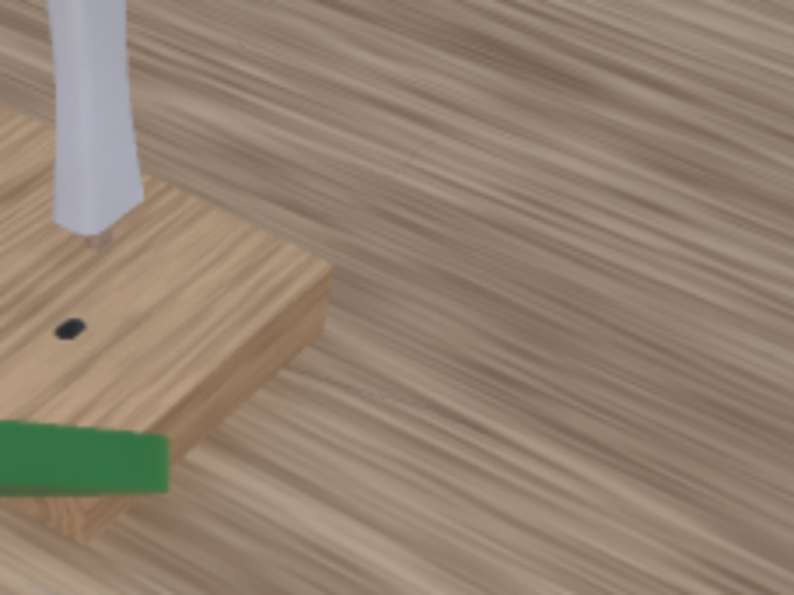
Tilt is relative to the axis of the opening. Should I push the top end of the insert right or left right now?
Right
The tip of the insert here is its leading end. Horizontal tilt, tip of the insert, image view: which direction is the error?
Right
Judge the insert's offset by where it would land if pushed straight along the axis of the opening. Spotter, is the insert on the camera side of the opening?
No
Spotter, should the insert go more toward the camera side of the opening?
Yes
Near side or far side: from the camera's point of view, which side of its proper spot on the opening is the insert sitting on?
Far side
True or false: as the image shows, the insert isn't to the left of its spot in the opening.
True
